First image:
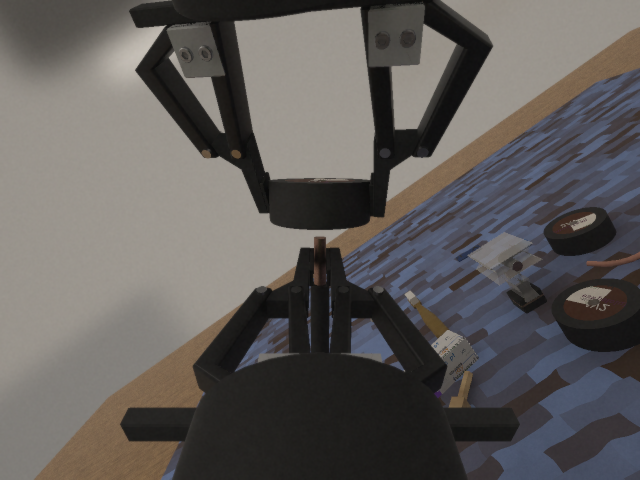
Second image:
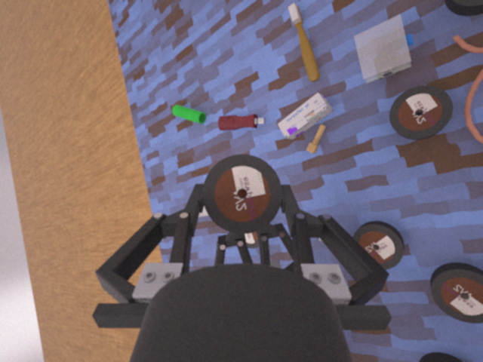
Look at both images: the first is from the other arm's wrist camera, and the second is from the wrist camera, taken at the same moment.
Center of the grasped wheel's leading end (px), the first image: (319, 220)
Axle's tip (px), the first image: (320, 237)
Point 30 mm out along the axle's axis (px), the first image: (320, 181)
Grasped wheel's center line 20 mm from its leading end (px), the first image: (319, 182)
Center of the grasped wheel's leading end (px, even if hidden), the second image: (242, 193)
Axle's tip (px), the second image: (242, 193)
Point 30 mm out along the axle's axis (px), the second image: (242, 193)
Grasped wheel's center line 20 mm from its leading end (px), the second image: (242, 193)
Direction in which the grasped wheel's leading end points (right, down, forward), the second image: [0.00, 0.04, 1.00]
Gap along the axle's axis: 9.3 mm
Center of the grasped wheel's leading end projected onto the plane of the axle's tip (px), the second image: (242, 193)
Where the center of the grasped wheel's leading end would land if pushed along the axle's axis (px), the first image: (319, 237)
